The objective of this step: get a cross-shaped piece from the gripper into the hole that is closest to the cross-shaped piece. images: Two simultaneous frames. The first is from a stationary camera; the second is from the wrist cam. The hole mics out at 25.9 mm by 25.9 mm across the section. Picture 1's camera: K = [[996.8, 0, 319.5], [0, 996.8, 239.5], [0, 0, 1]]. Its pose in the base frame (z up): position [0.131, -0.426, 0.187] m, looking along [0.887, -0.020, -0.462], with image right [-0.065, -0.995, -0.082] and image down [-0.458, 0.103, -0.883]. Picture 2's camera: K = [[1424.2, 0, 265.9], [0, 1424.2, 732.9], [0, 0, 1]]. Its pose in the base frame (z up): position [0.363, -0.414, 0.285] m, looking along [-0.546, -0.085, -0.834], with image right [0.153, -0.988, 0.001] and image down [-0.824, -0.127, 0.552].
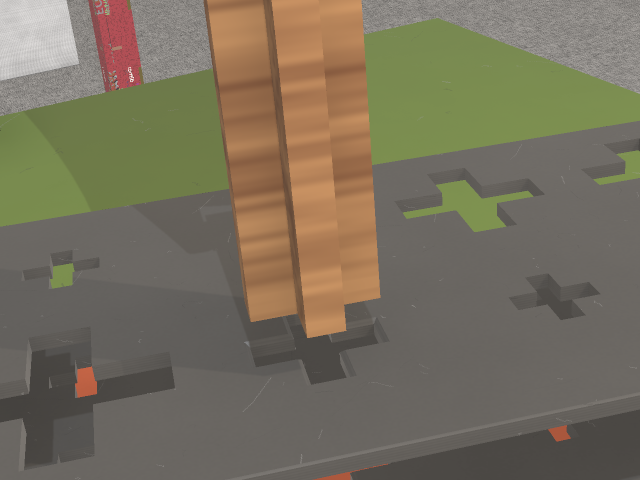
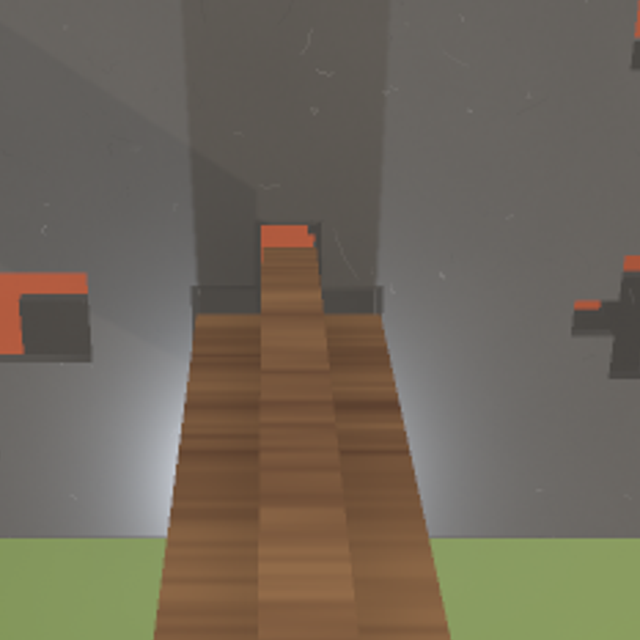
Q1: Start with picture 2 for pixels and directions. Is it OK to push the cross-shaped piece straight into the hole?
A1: Yes. It's lined up and straight, so slide it straight in.
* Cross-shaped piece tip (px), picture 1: [312, 300]
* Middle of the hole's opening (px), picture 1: [316, 341]
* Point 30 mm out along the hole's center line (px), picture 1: [302, 207]
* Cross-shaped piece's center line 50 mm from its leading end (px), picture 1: [287, 53]
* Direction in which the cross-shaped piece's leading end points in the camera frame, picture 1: [0.08, 0.88, 0.46]
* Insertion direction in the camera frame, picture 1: [0.08, 0.88, 0.46]
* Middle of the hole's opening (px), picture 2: [287, 318]
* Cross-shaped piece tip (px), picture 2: [288, 340]
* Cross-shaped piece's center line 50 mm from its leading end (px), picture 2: [293, 484]
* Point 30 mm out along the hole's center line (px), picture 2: [290, 390]
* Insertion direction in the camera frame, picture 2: [0.00, -0.55, 0.83]
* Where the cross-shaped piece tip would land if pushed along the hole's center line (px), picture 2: [287, 318]
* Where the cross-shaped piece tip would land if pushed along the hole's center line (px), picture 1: [316, 341]
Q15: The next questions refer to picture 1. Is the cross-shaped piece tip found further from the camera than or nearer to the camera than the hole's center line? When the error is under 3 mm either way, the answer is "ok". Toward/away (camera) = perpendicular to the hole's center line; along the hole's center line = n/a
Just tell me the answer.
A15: ok
